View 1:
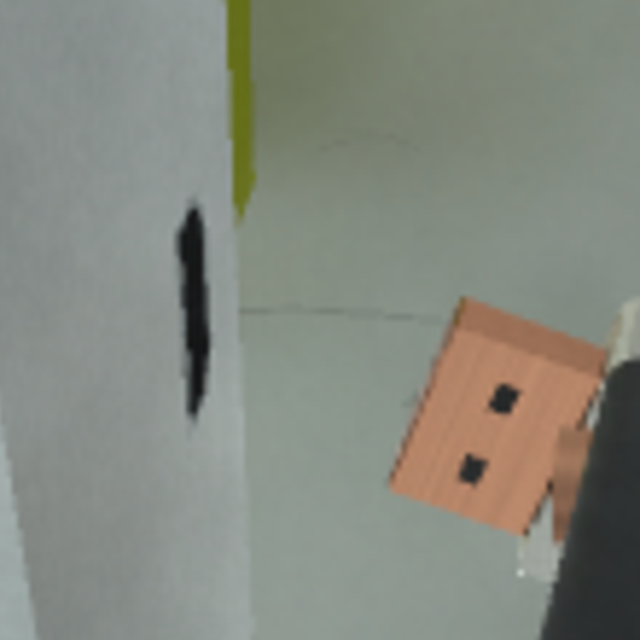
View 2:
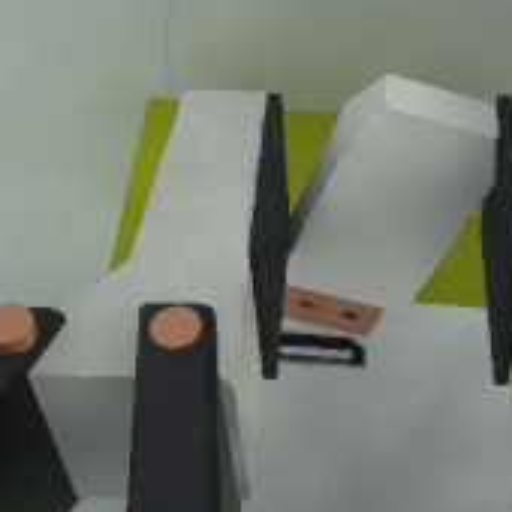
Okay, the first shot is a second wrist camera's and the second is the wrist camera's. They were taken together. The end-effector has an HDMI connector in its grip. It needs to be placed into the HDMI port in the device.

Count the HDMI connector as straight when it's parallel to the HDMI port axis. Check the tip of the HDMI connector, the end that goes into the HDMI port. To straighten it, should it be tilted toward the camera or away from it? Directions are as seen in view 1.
Away from it

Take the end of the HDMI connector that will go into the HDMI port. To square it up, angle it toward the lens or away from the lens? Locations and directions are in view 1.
Away from the lens

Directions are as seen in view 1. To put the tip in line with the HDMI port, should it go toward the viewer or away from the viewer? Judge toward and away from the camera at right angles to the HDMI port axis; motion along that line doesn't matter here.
Away

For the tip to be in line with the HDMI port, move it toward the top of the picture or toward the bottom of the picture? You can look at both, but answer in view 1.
Up

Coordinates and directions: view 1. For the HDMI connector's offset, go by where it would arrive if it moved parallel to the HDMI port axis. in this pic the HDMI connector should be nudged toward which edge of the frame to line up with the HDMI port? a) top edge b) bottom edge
a

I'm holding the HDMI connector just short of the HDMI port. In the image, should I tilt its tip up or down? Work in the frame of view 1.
Down

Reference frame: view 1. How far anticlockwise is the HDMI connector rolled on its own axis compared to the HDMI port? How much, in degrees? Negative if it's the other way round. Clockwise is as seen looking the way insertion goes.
0

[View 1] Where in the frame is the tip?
[424, 385]

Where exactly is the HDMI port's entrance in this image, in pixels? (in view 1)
[194, 310]

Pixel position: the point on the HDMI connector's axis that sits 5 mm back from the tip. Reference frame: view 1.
[505, 414]

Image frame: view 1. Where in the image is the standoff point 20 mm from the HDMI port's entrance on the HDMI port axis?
[526, 359]

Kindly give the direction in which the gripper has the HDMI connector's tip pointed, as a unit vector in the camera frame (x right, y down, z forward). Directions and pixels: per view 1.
[-0.92, -0.32, -0.23]

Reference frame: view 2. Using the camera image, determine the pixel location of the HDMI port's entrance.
[316, 349]

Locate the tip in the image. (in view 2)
[319, 313]

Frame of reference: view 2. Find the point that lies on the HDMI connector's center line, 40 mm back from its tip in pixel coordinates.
[436, 116]

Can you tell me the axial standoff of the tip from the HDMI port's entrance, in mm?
14.5 mm

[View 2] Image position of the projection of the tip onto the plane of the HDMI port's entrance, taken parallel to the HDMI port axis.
[311, 372]

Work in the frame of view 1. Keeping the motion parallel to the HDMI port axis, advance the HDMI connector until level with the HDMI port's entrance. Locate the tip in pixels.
[176, 348]
